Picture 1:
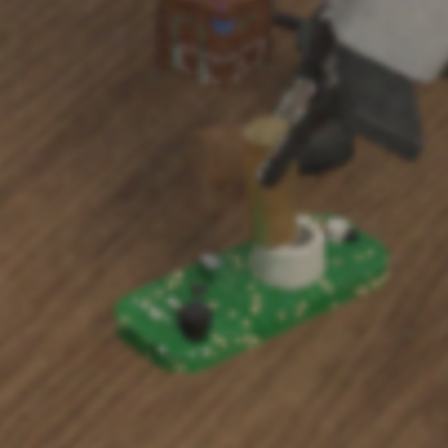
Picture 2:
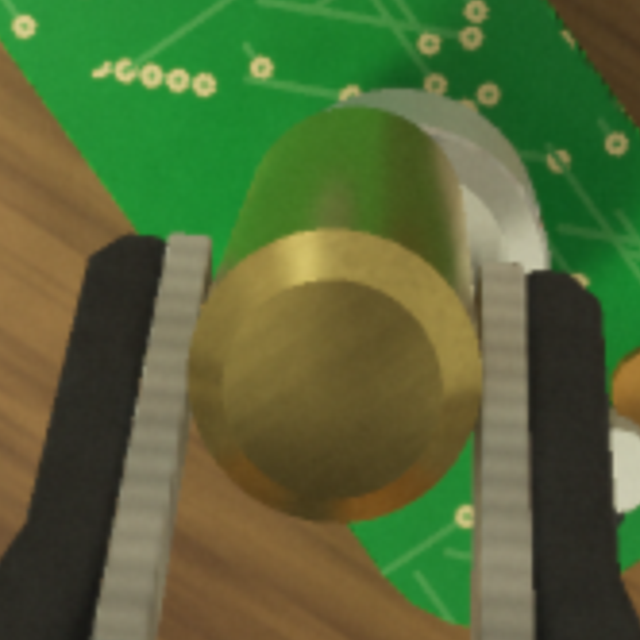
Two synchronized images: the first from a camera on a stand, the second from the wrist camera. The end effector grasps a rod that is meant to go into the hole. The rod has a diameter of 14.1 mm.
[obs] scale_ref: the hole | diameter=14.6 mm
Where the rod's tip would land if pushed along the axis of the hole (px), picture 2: (357, 206)
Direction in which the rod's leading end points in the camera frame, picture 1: [0.06, 0.90, 0.44]
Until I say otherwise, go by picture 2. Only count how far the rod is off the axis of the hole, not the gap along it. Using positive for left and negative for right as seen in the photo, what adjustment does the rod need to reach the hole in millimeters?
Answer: -3 mm
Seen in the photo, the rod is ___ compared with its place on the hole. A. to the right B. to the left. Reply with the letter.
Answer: B
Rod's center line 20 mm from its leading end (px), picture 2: (345, 291)
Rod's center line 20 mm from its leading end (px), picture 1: (271, 178)
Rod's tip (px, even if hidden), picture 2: (357, 207)
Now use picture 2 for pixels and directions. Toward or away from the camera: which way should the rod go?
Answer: Away from the camera
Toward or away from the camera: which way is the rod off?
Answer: Toward the camera
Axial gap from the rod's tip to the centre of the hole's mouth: 0 mm
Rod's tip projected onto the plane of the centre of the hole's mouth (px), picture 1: (273, 240)
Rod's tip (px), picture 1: (273, 239)
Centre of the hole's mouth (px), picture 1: (288, 234)
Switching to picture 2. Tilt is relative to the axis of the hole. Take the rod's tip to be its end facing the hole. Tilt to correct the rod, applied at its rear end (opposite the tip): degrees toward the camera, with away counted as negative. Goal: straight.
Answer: -3°
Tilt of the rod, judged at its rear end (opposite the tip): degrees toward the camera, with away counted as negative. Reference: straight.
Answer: 3°
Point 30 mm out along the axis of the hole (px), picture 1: (290, 141)
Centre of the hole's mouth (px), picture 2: (399, 274)
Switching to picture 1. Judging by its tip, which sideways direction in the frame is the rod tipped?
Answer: Right
